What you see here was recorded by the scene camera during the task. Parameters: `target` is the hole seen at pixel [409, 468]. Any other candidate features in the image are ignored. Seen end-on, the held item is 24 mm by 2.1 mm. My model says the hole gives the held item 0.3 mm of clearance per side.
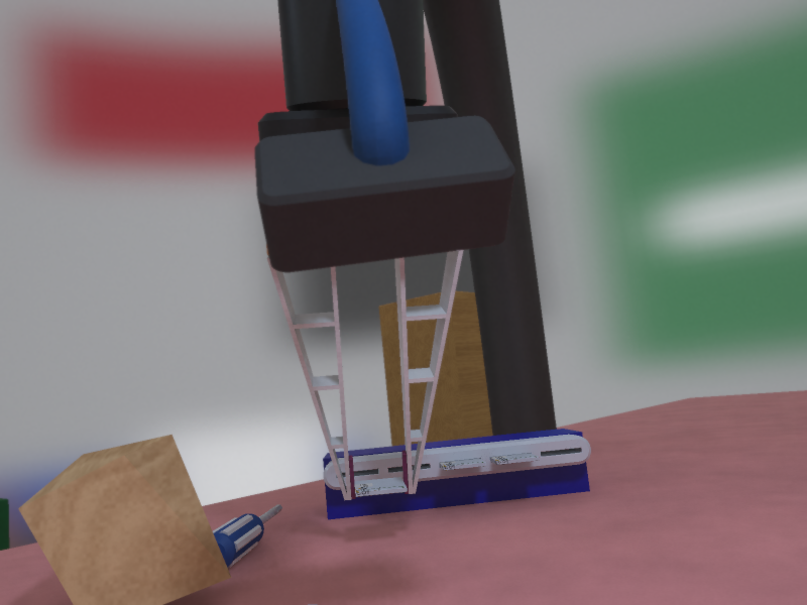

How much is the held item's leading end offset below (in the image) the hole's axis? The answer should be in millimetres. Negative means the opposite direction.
+1.5

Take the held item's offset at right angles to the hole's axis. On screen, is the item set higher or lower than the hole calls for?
lower

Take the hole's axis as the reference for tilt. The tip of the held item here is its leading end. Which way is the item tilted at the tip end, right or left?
Left

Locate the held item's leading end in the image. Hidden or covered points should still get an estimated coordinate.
(377,481)

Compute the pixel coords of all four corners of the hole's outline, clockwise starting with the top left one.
(388,467), (429,463), (430,468), (388,472)

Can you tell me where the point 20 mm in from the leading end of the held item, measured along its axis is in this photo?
(379,487)

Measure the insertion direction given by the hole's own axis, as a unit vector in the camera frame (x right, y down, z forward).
[-0.04, 0.14, 0.99]

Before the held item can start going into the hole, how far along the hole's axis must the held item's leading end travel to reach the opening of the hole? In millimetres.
Unclear when looking along the axis: roughly 17 to 57 mm. A side view would settle it.

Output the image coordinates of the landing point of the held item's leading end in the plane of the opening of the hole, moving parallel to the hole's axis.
(377,471)

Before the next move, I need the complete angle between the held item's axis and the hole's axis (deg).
3 degrees
